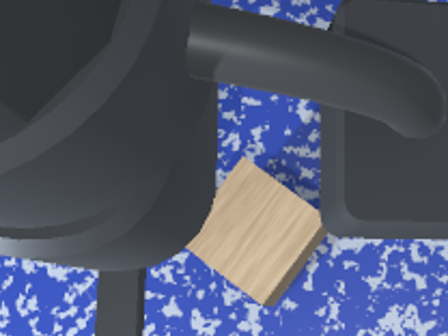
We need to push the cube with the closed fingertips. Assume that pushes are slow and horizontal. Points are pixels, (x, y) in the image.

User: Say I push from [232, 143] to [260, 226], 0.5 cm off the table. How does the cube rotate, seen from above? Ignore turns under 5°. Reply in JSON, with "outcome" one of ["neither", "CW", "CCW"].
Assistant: {"outcome": "CW"}
